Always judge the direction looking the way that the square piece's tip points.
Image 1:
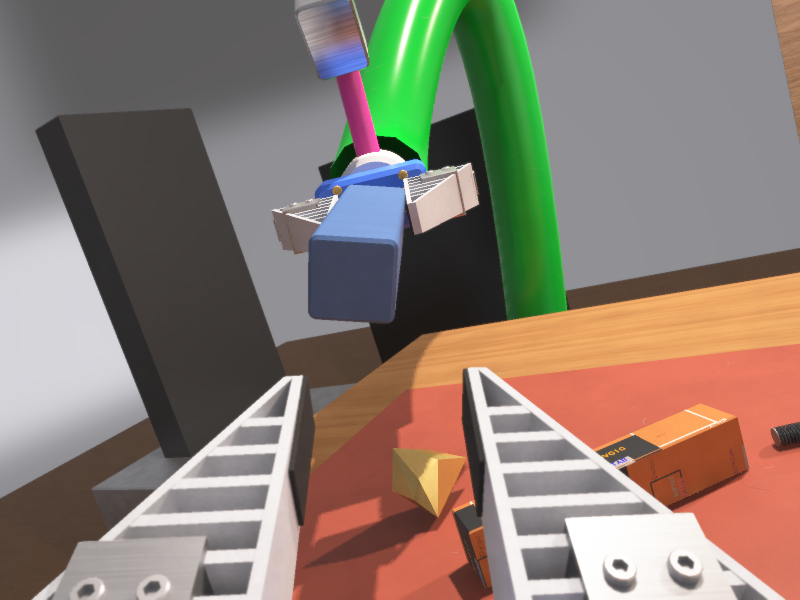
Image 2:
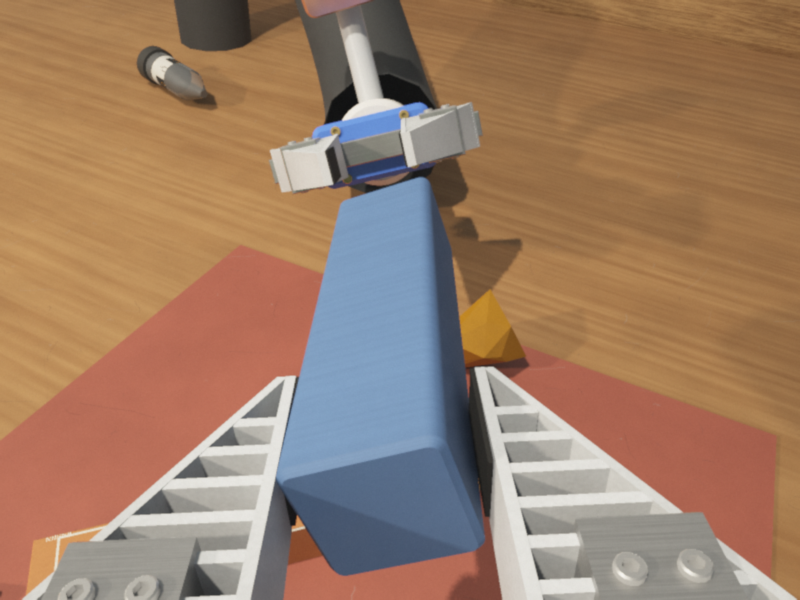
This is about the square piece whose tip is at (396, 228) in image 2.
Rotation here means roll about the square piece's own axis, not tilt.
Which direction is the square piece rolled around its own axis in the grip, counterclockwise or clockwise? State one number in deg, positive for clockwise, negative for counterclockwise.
-16

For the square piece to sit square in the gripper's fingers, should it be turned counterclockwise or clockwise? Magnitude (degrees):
clockwise, 16°
